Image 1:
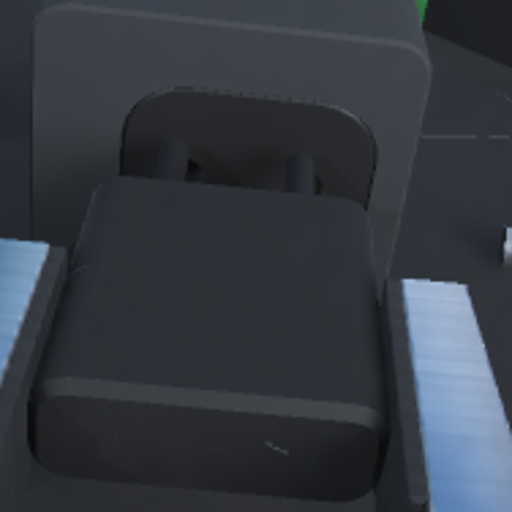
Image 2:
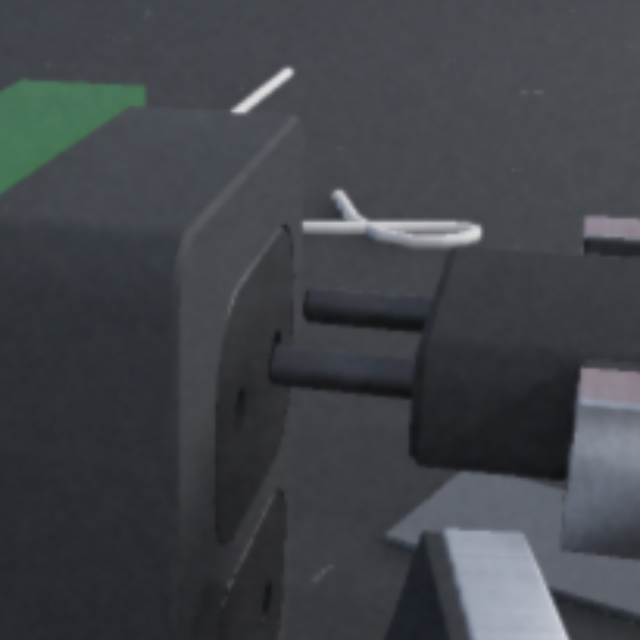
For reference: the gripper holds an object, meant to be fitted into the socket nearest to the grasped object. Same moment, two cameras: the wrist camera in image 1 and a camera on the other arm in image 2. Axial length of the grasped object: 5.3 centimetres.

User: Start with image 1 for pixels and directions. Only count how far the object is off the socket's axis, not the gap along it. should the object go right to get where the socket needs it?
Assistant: yes
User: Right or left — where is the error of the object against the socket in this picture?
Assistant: Left
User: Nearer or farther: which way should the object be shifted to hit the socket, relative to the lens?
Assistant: Farther
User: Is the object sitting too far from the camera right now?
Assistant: No
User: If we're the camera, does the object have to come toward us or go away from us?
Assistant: away from us
